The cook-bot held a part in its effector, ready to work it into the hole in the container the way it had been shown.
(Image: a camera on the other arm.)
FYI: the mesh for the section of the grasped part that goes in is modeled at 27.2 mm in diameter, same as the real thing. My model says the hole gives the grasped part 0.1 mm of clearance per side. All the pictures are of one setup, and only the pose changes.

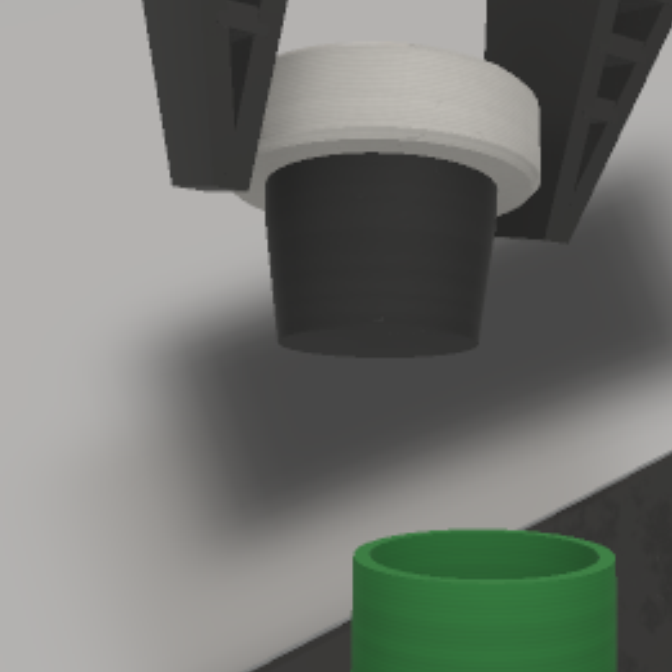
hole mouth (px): (484, 552)
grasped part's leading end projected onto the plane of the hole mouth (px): (374, 567)
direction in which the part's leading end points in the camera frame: [0.00, 0.96, -0.27]

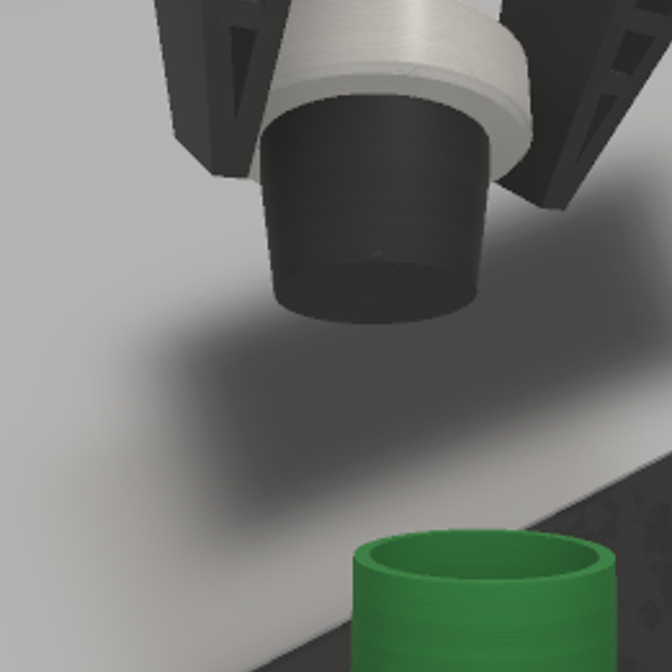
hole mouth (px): (484, 552)
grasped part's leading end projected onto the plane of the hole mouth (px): (371, 570)
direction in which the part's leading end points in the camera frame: [0.04, 0.92, -0.38]

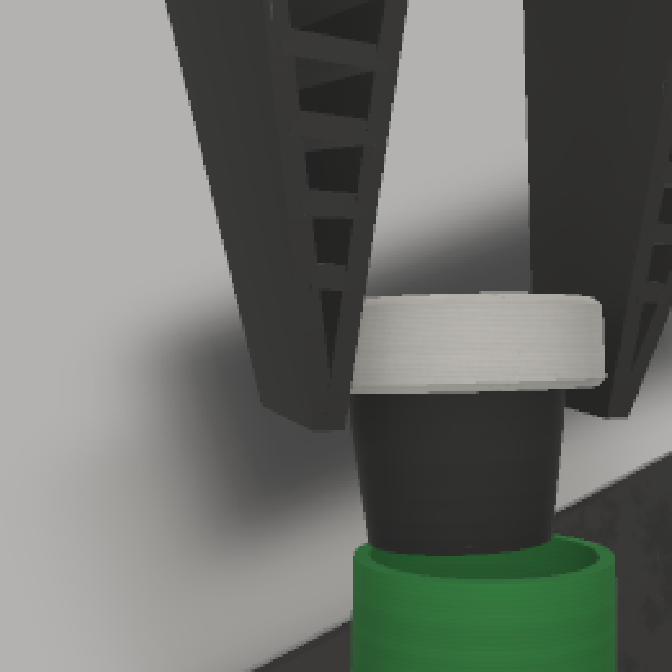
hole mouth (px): (484, 552)
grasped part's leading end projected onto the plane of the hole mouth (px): (460, 543)
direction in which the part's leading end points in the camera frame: [0.03, 0.99, -0.15]

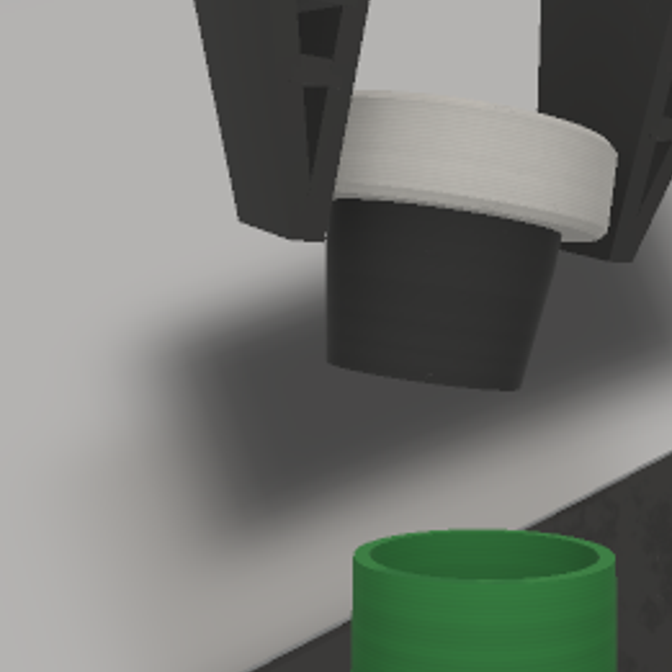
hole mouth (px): (484, 552)
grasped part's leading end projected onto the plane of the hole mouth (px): (421, 562)
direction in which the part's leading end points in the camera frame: [-0.14, 0.99, -0.09]

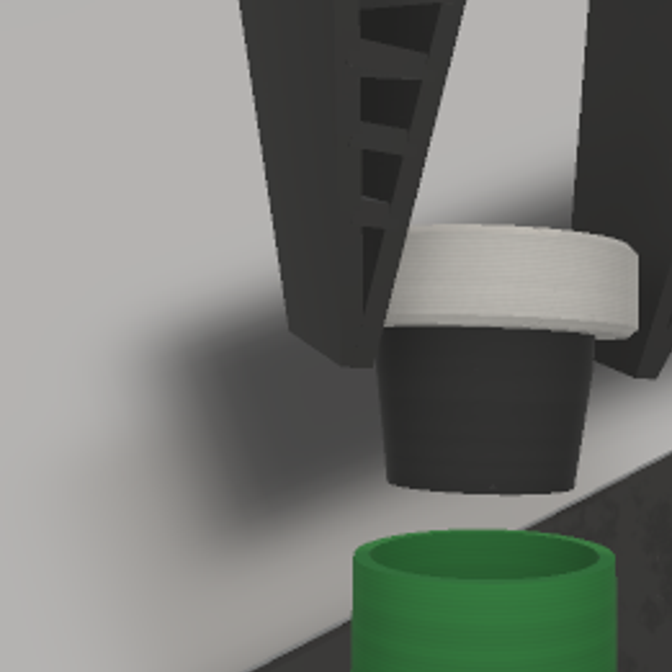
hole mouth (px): (484, 552)
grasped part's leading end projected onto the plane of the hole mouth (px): (480, 549)
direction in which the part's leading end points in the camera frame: [-0.03, 0.99, -0.16]

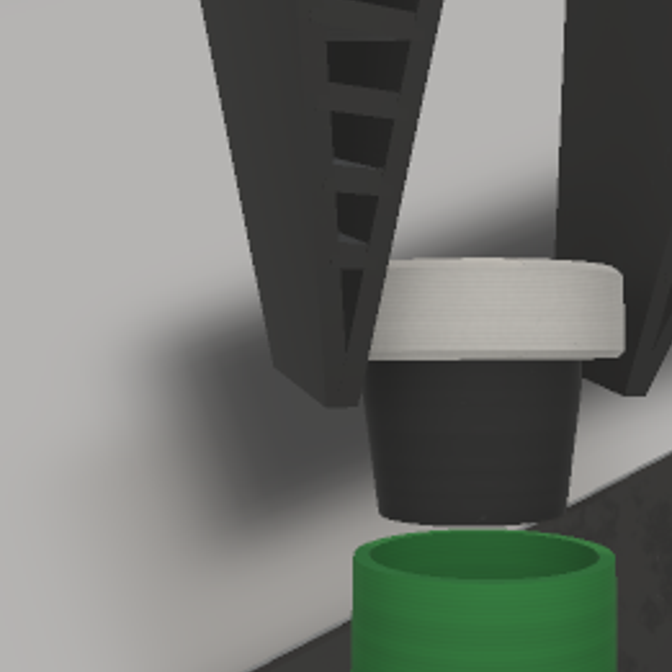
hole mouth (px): (484, 552)
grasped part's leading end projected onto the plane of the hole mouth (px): (472, 549)
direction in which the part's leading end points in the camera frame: [0.01, 0.99, -0.13]

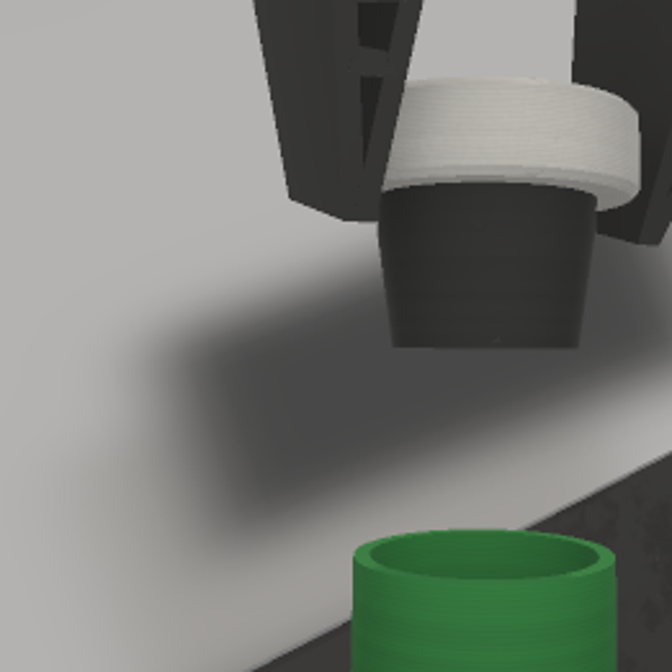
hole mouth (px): (484, 552)
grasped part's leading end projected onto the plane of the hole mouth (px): (484, 552)
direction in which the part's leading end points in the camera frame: [-0.01, 0.99, -0.13]

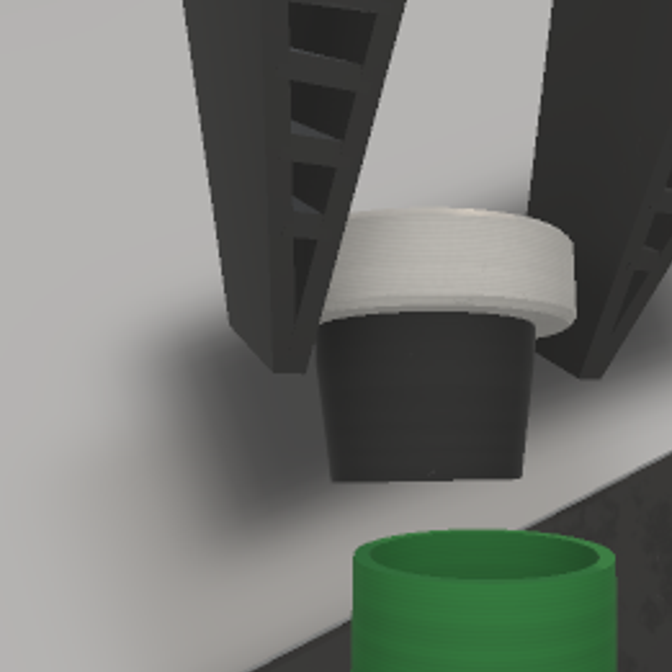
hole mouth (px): (484, 552)
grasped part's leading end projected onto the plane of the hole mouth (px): (425, 552)
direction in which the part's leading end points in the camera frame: [0.02, 0.97, -0.25]
